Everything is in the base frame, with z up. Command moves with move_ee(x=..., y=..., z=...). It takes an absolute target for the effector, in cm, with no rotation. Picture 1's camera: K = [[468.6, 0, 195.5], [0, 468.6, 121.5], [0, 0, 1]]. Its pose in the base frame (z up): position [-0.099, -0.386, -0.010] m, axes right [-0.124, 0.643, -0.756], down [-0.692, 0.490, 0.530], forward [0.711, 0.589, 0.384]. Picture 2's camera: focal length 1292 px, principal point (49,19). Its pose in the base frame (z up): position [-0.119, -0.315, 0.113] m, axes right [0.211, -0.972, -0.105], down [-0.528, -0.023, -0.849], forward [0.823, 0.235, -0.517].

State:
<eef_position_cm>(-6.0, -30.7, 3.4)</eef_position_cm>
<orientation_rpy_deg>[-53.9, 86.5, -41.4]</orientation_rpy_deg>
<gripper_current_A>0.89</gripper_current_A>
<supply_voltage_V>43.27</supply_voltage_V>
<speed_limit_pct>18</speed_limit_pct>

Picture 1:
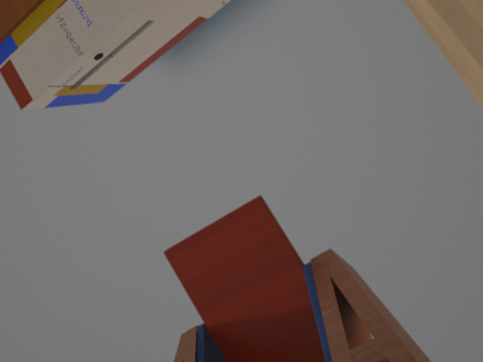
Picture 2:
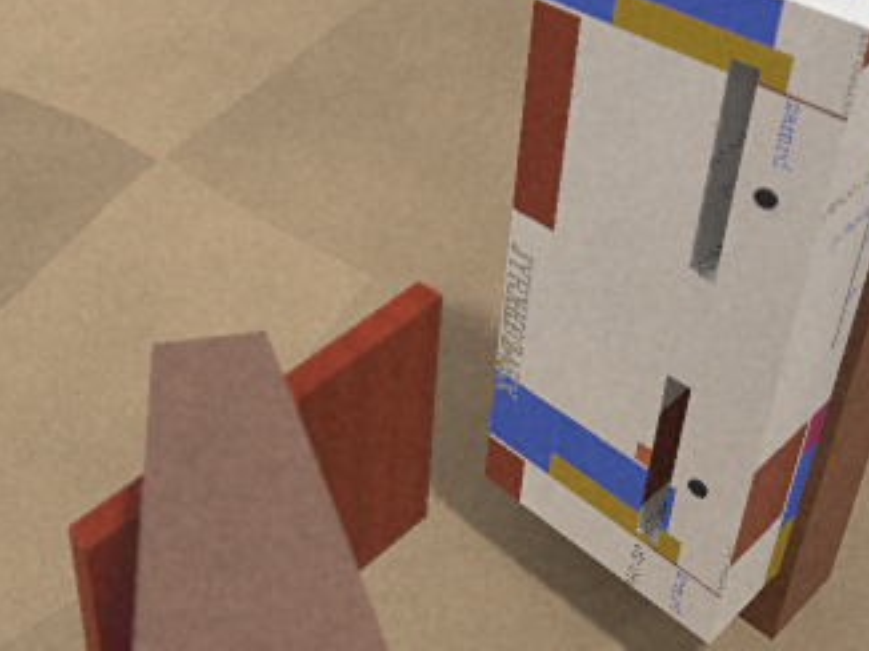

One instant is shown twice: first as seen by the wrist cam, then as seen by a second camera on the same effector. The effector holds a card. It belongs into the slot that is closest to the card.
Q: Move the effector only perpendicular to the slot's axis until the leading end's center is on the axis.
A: move_ee(x=-6.0, y=-30.7, z=3.4)

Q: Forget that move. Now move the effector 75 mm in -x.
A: move_ee(x=-13.5, y=-30.7, z=3.4)

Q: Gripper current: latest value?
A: 0.89 A
